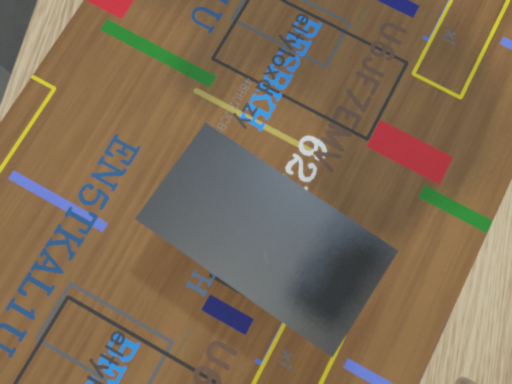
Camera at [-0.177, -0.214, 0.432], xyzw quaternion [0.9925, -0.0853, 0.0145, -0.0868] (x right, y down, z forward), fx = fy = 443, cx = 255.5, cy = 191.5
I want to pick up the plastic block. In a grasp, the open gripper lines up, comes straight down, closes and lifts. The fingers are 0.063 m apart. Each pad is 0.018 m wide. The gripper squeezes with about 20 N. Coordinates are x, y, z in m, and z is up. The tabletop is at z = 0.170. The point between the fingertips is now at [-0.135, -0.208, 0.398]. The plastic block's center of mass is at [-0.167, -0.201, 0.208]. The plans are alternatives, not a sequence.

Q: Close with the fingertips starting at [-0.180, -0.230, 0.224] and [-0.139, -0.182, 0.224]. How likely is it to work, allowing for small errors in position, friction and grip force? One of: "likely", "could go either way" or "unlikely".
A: likely

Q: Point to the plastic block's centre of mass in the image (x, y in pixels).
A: [263, 240]

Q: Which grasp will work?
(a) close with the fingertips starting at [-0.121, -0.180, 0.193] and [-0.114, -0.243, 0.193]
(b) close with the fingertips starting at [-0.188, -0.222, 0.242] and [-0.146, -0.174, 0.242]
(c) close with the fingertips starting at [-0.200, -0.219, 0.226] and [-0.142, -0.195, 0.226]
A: (b)

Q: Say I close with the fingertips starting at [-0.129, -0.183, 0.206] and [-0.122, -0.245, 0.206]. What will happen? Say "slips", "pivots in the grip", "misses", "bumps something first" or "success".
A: slips

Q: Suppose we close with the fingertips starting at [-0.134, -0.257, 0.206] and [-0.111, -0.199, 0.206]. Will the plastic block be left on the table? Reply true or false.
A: true

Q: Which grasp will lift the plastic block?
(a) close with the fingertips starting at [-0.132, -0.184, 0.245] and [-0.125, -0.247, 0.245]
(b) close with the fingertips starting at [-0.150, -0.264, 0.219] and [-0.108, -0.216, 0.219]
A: (b)

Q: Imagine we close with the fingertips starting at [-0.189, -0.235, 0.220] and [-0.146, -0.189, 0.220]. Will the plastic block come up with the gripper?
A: No.

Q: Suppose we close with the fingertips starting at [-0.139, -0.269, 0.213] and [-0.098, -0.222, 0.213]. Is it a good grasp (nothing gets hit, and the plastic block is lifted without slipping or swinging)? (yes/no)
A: no
